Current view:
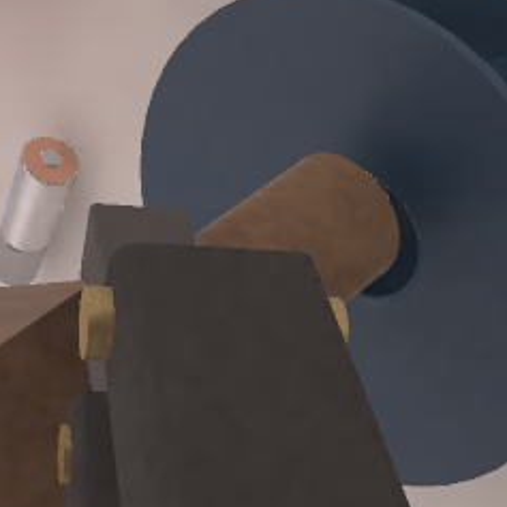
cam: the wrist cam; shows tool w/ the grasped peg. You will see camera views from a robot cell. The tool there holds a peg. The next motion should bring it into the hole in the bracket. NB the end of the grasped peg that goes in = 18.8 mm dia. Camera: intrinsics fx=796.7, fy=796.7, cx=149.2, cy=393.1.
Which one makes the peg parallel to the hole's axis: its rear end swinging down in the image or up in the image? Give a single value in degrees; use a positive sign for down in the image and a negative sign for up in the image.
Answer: -4
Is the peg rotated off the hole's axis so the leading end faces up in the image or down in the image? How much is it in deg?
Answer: up, 4°
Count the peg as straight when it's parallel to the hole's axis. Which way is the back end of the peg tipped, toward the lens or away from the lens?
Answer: Away from the lens
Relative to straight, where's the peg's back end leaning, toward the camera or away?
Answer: It's leaning away from the camera.
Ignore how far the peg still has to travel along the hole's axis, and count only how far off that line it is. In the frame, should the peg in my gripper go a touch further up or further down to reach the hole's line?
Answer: down
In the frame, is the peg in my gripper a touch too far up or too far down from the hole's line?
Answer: up
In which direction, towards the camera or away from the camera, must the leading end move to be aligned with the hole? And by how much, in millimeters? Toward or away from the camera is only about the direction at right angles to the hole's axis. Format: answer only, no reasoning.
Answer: away, 7.6 mm
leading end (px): x=351, y=210
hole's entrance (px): x=355, y=240
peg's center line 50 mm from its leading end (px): x=66, y=425
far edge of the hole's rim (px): x=315, y=265
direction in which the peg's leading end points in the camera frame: [0.74, -0.57, 0.35]
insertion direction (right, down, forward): [0.73, -0.49, 0.48]
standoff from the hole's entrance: 5.6 mm
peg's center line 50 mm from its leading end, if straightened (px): x=66, y=390
